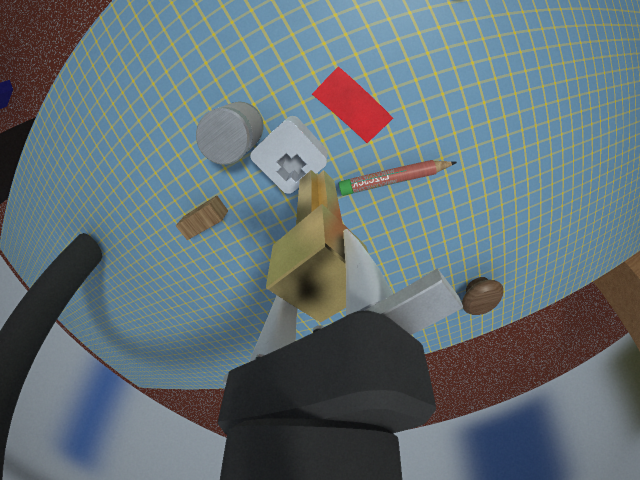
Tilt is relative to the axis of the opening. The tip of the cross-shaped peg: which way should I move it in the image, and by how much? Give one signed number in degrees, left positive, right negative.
-5°
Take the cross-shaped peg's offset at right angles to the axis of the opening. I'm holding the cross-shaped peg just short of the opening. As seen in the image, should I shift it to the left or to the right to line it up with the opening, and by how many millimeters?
To the left, 29 mm
